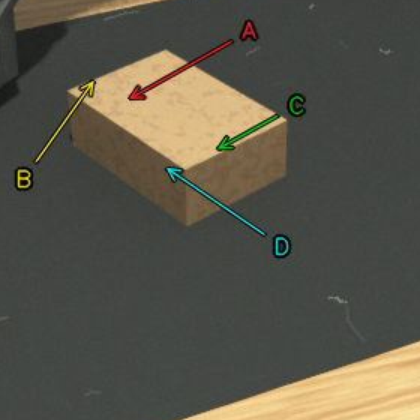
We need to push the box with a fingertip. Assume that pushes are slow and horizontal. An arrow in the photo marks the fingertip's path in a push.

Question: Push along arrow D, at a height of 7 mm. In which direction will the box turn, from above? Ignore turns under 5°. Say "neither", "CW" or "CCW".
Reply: CW
